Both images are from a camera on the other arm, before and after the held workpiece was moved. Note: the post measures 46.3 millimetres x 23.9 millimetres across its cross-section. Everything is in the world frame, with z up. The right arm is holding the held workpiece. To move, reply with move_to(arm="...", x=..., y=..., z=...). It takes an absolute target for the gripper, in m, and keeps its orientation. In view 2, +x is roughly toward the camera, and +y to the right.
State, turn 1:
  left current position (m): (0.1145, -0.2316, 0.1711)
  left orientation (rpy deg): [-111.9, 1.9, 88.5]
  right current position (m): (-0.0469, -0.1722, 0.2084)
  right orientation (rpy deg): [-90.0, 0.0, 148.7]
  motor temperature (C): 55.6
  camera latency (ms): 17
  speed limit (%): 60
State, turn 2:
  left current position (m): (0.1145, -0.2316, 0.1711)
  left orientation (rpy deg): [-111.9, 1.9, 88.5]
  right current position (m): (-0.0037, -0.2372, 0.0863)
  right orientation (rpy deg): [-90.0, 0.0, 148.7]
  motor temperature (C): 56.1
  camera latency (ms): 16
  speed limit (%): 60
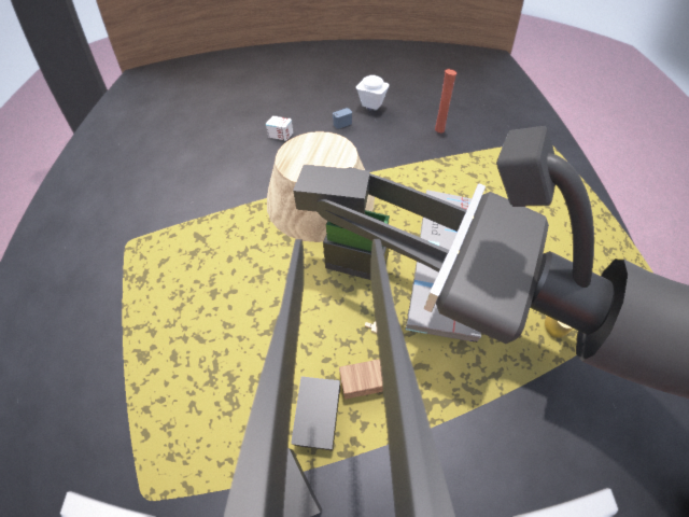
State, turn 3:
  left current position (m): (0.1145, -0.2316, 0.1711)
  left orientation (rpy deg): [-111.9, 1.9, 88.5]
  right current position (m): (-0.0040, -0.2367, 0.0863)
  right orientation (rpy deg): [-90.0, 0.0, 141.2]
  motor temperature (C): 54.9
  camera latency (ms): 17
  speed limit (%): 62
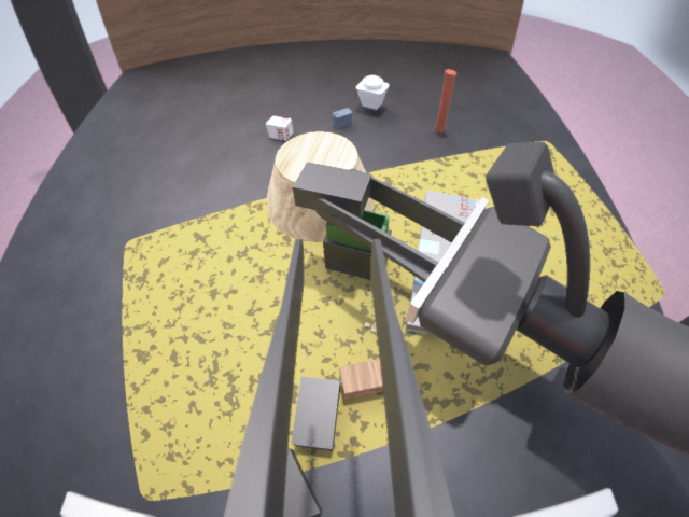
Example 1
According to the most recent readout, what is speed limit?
62%

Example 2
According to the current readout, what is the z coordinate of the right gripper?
0.0863 m

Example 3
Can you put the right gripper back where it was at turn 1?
move_to(arm="right", x=-0.0469, y=-0.1722, z=0.2084)

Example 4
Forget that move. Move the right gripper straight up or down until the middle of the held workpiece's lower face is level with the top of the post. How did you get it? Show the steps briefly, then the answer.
Now at (-0.0040, -0.2367, 0.0863)
Move by (0.0000, 0.0000, -0.0174)
x: -0.0040 + 0.0000 = -0.0040
y: -0.2367 + 0.0000 = -0.2367
z: 0.0863 - 0.0174 = 0.0689
=> move_to(arm="right", x=-0.0040, y=-0.2367, z=0.0689)
